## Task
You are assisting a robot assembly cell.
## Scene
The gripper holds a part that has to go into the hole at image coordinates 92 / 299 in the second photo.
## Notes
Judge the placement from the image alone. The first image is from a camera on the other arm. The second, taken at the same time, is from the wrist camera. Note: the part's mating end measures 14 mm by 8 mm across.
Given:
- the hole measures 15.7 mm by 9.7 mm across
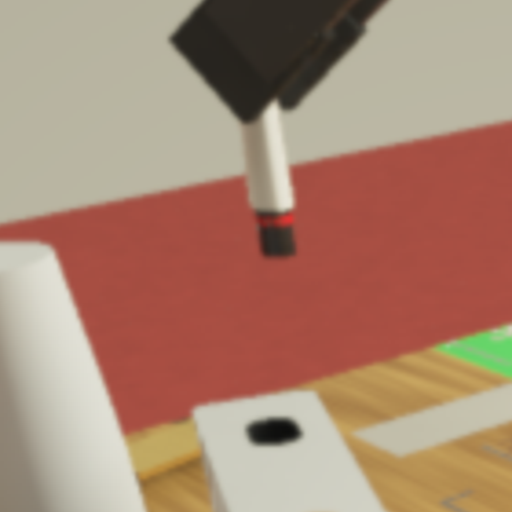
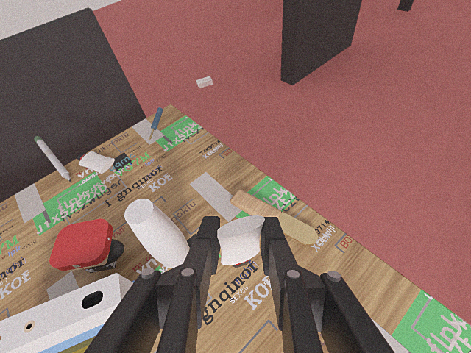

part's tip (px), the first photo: (278, 254)
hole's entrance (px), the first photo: (273, 431)
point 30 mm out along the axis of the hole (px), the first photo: (242, 260)
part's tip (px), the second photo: (240, 261)
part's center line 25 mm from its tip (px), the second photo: (240, 247)
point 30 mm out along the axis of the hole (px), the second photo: (64, 289)
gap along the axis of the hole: 3.8 mm
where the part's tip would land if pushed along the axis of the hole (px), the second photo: (240, 262)
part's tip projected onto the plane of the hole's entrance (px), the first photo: (281, 270)
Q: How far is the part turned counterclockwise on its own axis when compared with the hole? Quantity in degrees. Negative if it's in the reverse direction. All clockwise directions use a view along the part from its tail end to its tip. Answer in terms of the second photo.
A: -2
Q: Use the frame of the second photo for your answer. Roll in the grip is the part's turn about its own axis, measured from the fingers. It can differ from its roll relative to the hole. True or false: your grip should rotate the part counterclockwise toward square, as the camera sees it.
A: False
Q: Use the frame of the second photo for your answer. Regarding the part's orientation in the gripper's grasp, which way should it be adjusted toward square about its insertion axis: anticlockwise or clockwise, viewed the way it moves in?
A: Clockwise
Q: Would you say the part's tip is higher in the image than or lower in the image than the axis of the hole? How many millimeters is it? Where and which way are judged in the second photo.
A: higher, 22.3 mm
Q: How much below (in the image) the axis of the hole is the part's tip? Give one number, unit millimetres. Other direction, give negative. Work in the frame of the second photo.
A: -22.3
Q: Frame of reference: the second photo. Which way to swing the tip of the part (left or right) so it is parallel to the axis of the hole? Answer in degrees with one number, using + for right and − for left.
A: 6
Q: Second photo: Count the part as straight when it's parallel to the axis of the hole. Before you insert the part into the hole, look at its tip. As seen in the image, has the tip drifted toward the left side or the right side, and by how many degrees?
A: The left side, 6 degrees
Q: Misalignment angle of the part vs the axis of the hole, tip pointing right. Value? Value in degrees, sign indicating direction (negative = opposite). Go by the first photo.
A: -1
